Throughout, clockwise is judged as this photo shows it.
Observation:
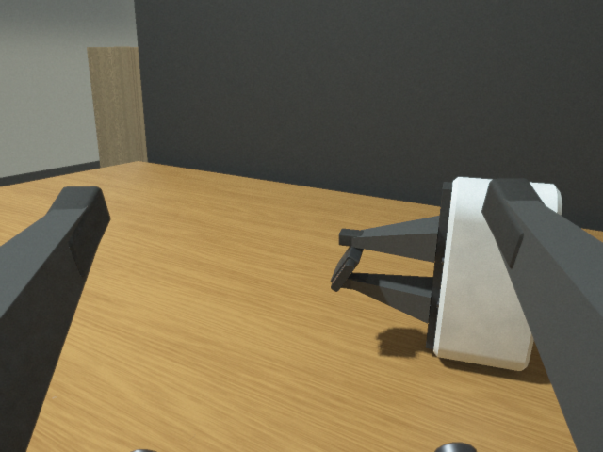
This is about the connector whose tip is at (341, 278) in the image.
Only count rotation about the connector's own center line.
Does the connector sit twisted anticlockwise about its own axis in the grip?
no

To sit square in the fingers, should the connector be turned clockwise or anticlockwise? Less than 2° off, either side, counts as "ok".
anticlockwise
